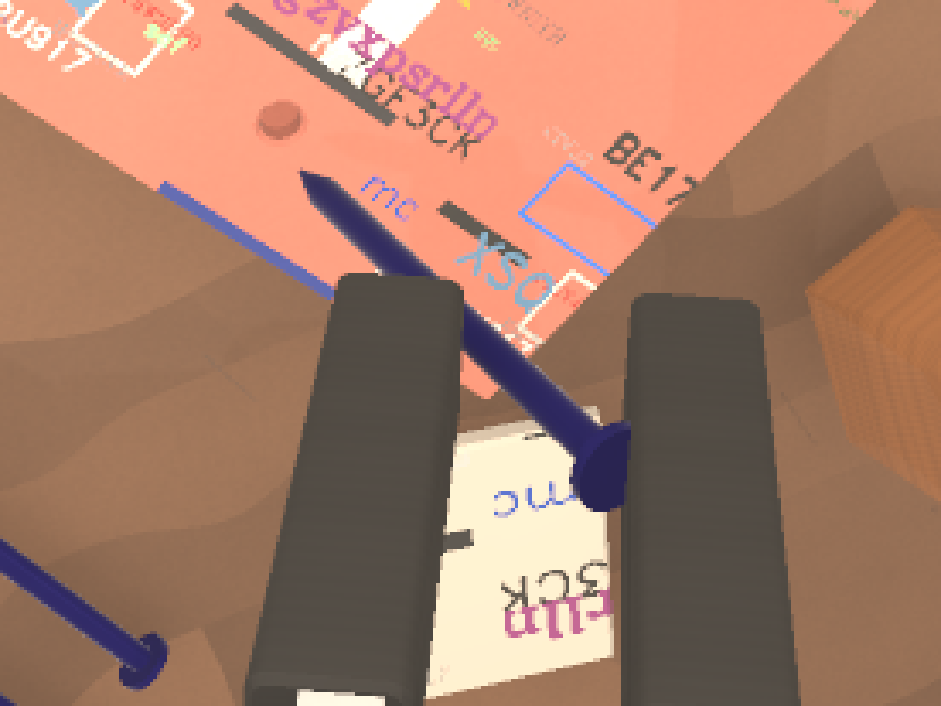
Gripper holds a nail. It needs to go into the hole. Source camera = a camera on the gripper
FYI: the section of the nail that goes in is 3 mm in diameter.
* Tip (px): (300,171)
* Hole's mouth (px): (281,123)
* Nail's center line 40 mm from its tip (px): (558,415)
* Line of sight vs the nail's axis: 39°
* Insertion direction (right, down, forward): [-0.22, -0.40, 0.89]
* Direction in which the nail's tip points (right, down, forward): [-0.54, -0.32, 0.78]
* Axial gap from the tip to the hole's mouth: 10.8 mm
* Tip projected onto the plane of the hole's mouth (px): (285,110)
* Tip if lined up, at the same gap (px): (296,185)

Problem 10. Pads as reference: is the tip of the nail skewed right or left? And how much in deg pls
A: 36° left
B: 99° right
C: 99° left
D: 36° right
A

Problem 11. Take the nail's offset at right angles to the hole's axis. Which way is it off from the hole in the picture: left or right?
Right

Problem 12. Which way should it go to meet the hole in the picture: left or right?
Left

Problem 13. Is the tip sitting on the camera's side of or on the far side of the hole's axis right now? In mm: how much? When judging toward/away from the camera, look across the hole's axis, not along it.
Camera's side, 1.3 mm

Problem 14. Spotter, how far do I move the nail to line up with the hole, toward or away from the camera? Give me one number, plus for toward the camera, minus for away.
-1.3 mm

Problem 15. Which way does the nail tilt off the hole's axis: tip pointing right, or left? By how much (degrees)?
Left, 20°

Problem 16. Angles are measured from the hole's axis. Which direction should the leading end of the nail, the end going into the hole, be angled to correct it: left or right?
right
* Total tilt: 20°
